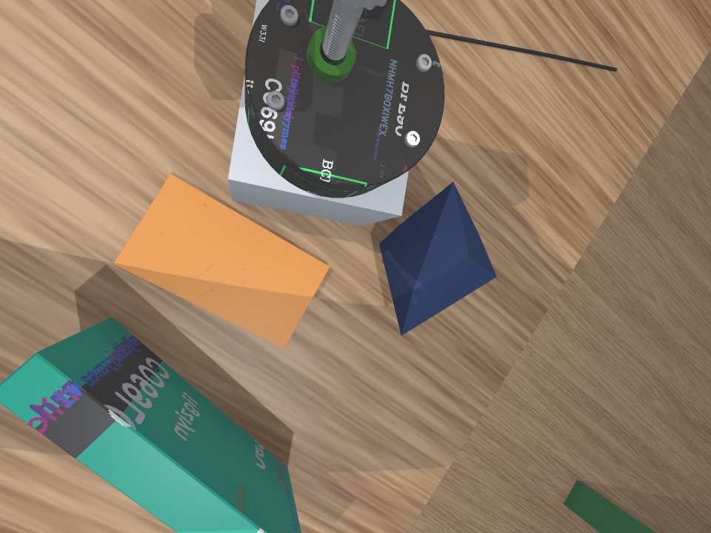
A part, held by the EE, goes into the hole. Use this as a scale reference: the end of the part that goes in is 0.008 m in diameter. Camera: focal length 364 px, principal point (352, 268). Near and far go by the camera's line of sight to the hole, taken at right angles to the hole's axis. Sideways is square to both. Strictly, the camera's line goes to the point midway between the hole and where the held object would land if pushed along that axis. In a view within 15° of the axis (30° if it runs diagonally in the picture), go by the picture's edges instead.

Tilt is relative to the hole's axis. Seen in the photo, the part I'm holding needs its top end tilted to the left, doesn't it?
No

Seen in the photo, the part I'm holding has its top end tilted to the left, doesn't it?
Yes

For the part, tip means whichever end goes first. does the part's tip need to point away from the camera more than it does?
no

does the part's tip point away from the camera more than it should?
yes
